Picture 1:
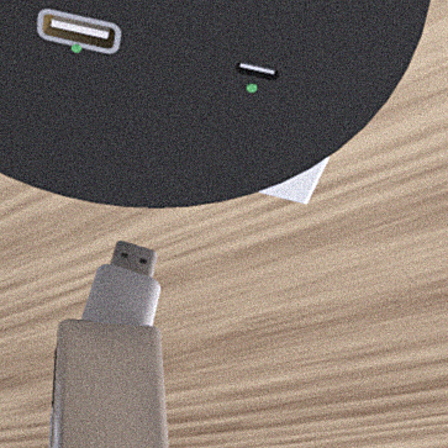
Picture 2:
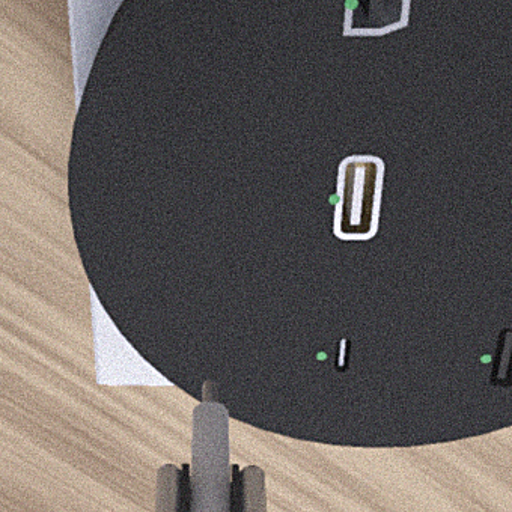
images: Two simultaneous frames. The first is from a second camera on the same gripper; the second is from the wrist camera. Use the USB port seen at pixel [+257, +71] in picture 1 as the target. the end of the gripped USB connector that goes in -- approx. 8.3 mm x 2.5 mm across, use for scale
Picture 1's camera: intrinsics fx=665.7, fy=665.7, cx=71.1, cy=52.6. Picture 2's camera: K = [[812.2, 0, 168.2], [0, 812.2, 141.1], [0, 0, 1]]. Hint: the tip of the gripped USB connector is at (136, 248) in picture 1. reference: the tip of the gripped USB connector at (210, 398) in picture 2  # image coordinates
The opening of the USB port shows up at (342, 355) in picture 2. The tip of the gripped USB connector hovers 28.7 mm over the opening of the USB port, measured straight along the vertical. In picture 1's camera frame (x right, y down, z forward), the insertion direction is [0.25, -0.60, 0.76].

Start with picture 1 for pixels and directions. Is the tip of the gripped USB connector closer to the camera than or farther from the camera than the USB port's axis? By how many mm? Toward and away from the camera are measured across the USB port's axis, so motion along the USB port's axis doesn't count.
Farther, 25.3 mm
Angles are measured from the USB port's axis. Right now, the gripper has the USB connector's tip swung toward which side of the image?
Right
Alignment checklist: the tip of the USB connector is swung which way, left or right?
right
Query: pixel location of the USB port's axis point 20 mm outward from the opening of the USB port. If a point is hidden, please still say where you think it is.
(252, 141)
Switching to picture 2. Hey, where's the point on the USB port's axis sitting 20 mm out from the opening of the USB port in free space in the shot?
(358, 430)
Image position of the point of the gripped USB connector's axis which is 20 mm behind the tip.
(210, 496)
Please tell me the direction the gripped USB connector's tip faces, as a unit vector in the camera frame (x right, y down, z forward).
[0.05, -0.41, 0.91]
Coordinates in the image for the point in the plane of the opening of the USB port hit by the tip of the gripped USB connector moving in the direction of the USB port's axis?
(210, 292)
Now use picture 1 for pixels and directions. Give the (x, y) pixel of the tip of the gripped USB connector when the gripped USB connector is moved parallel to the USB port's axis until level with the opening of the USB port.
(159, 145)
